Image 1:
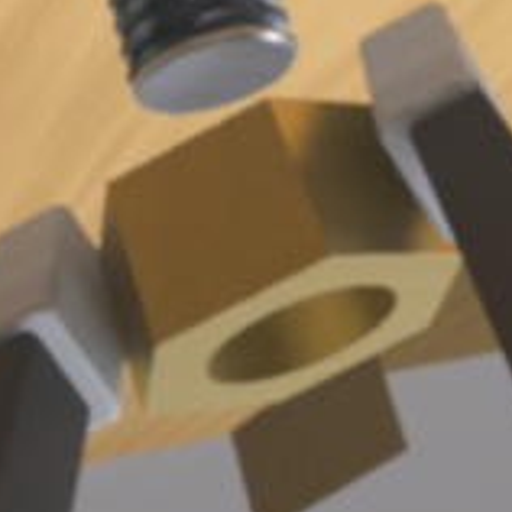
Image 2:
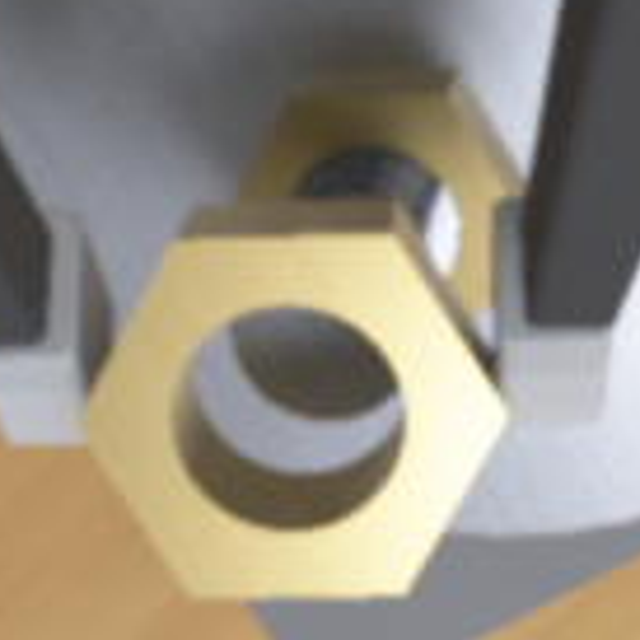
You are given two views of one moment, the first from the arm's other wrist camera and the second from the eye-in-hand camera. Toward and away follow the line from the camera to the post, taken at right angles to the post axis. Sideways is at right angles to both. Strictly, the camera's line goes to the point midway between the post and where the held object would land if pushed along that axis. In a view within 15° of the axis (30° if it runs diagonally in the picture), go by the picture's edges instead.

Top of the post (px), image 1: (217, 77)
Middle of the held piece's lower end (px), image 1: (245, 182)
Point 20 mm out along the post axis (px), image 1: (268, 252)
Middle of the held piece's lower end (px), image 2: (302, 368)
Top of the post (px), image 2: (323, 335)
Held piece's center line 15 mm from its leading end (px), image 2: (291, 413)
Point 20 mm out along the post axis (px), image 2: (290, 404)
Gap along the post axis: 12.6 mm
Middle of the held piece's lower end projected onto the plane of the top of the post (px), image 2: (322, 326)
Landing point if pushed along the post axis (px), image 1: (213, 75)

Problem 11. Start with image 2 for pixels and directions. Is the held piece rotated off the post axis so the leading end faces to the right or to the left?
Left

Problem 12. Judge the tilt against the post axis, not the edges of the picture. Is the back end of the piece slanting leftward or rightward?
It slants rightward.

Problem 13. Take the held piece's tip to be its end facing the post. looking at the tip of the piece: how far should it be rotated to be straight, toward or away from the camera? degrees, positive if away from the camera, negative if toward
-6°

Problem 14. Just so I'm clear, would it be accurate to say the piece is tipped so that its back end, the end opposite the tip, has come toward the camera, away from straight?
Yes

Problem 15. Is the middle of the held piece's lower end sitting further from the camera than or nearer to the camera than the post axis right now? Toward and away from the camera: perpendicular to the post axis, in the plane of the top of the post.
Nearer
